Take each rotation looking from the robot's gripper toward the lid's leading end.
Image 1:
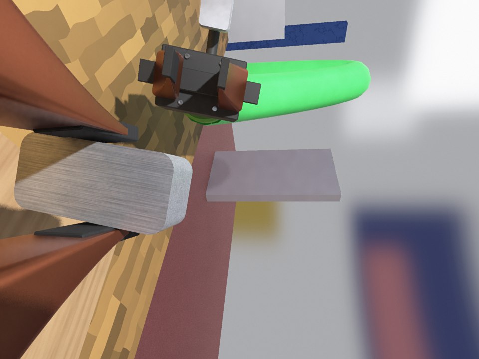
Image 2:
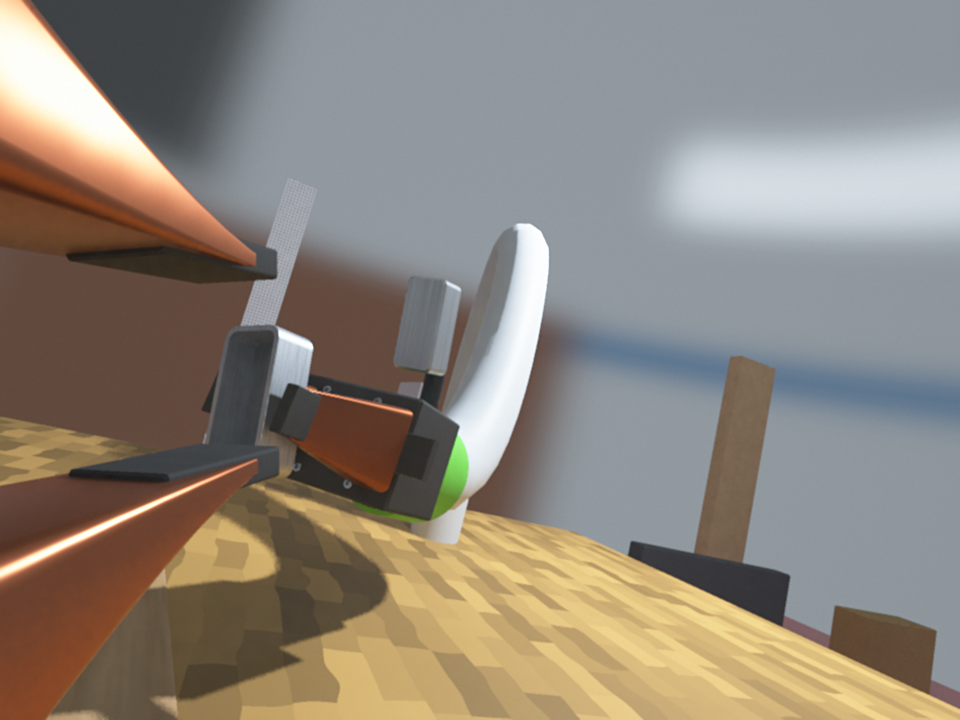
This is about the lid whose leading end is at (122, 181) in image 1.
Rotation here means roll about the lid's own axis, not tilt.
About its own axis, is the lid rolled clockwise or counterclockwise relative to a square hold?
Clockwise

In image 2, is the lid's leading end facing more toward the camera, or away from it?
Toward

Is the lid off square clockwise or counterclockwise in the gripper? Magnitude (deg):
10 deg clockwise
